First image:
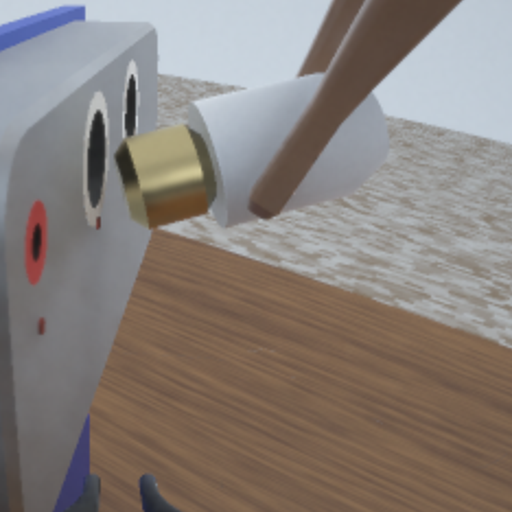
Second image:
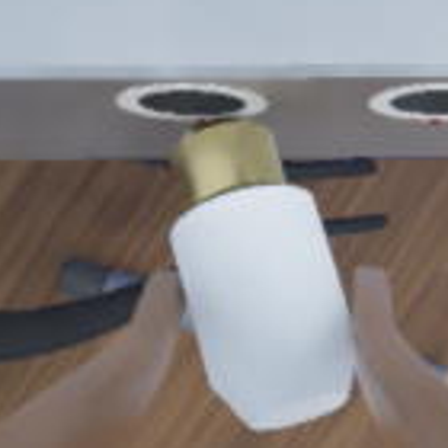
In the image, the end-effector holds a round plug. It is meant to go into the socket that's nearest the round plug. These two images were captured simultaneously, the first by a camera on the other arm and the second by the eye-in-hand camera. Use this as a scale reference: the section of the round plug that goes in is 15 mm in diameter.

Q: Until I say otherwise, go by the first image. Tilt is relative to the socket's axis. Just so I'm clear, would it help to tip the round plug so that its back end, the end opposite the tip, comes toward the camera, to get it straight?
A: Yes

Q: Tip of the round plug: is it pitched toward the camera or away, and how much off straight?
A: Toward, 12°

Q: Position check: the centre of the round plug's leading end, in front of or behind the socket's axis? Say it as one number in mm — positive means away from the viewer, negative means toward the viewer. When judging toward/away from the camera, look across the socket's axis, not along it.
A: 4.3

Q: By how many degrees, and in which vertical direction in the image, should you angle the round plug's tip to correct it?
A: 18° up

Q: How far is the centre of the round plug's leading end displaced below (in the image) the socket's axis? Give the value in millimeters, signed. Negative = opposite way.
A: 4.2

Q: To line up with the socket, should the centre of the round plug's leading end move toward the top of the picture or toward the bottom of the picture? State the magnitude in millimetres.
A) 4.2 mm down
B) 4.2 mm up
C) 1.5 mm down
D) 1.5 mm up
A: B

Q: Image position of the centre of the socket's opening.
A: (96, 159)

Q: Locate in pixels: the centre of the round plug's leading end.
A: (122, 187)

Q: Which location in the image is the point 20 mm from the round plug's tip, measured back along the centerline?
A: (242, 156)

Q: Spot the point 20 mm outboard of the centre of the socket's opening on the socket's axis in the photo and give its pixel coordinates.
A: (228, 166)

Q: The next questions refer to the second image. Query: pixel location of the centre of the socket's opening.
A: (192, 103)

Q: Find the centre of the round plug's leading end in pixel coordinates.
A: (217, 135)

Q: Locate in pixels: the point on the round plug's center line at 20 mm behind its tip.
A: (254, 259)

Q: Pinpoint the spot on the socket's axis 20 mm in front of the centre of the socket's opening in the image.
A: (192, 244)

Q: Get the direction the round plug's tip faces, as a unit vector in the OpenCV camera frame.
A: [-0.30, -0.91, 0.28]

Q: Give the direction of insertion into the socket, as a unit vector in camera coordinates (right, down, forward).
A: [-0.01, -1.00, 0.07]

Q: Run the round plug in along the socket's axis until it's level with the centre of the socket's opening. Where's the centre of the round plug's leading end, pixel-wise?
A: (217, 112)

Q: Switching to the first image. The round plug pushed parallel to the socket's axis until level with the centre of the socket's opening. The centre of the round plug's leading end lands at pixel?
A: (100, 186)

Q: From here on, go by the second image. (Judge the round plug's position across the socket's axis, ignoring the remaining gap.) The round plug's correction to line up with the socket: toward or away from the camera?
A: Toward
